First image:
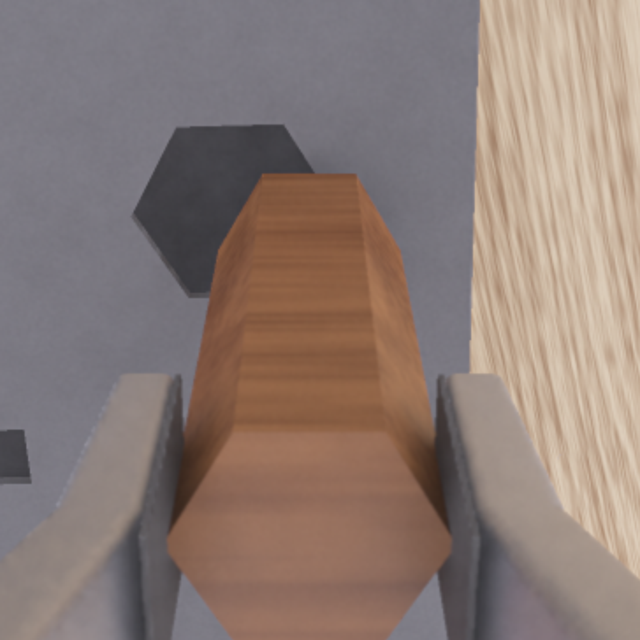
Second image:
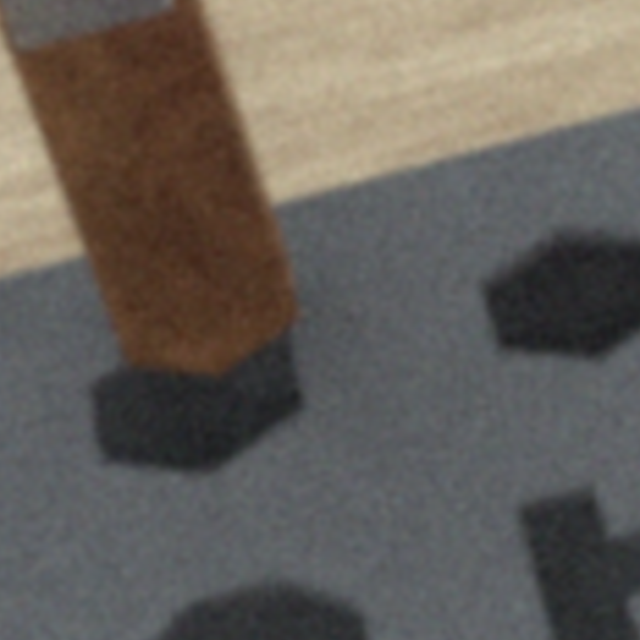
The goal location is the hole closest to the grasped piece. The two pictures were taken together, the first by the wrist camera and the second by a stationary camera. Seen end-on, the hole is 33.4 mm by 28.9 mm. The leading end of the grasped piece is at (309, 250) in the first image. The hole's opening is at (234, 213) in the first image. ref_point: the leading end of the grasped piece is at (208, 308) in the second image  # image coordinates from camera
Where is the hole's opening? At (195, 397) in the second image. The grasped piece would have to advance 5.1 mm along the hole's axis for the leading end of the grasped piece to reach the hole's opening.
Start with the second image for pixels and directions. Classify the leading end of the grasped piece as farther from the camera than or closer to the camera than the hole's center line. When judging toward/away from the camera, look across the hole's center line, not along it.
Farther

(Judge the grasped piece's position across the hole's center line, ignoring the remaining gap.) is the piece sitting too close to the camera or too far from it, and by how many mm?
too far from the camera, 11.4 mm

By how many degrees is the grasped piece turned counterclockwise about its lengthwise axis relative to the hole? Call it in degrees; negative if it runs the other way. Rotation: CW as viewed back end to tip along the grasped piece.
-2

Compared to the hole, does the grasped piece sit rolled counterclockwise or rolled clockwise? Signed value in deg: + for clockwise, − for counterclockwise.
+2

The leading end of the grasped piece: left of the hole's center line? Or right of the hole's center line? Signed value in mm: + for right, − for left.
+5.5

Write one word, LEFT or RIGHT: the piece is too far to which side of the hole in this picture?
RIGHT

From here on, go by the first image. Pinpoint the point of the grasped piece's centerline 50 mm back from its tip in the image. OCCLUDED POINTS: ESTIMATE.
(309, 386)

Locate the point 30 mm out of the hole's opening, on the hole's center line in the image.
(223, 284)

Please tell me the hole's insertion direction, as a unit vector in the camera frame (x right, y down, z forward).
[0.00, -0.43, 0.90]

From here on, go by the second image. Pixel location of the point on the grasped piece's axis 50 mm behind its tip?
(111, 35)

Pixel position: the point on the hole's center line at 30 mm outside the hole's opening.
(141, 237)

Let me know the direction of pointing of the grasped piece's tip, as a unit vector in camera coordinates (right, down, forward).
[0.15, 0.73, 0.66]

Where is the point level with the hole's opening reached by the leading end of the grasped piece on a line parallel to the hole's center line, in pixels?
(217, 335)

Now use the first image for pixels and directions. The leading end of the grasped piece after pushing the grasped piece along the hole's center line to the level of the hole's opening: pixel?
(309, 239)

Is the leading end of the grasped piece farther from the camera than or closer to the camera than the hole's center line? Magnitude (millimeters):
Farther, 3.3 mm

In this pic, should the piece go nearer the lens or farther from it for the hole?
Nearer
